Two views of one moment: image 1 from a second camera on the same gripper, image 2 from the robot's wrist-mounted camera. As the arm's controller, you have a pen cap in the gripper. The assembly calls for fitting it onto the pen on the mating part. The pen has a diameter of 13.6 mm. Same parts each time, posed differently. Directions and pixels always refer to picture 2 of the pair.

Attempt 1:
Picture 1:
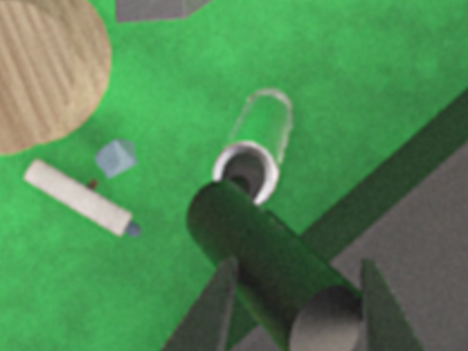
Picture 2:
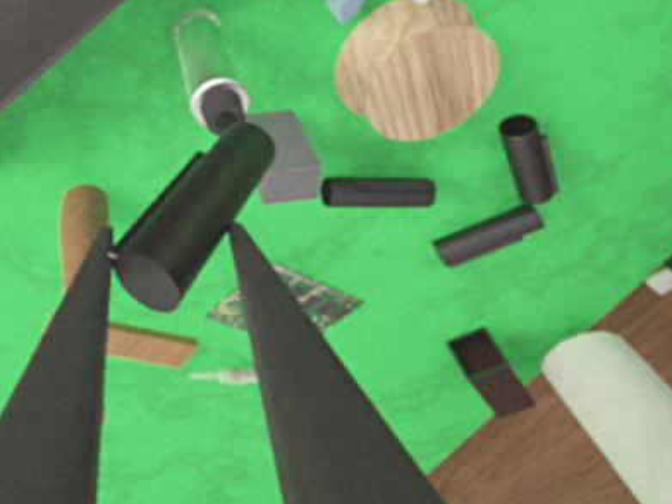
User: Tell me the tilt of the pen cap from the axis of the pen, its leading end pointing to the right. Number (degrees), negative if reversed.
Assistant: 32

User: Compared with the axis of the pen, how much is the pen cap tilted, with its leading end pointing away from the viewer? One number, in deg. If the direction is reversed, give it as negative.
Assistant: 14

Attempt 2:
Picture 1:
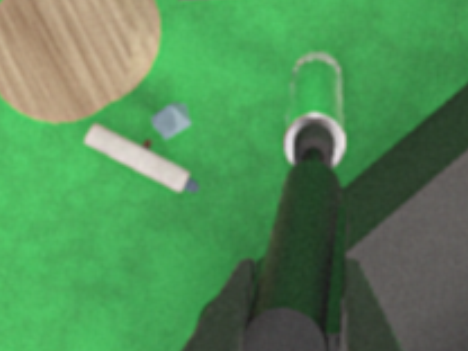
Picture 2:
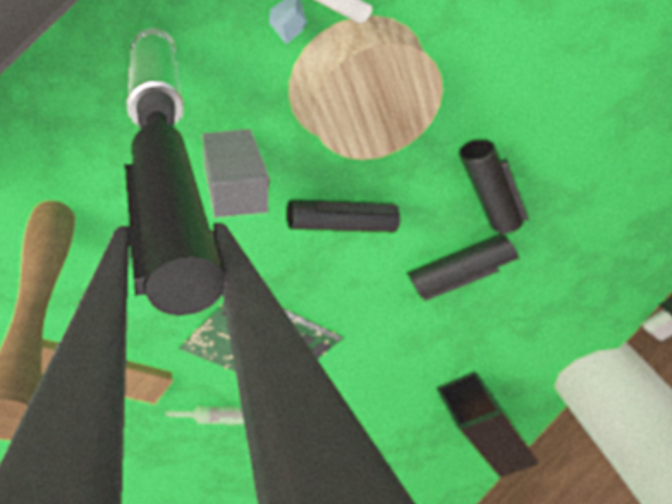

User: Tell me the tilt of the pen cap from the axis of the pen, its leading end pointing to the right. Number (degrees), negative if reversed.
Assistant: -4

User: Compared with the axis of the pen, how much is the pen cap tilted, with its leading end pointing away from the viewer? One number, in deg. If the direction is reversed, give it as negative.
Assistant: 0

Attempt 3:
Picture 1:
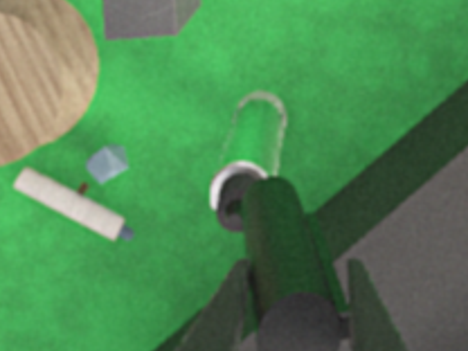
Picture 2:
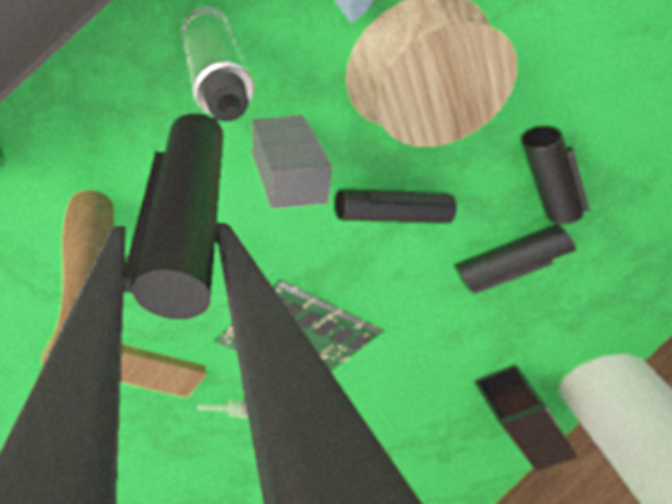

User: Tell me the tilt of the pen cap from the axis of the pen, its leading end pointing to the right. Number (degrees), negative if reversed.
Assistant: 11

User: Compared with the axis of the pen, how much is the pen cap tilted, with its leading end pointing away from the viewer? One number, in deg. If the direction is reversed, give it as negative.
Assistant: -2
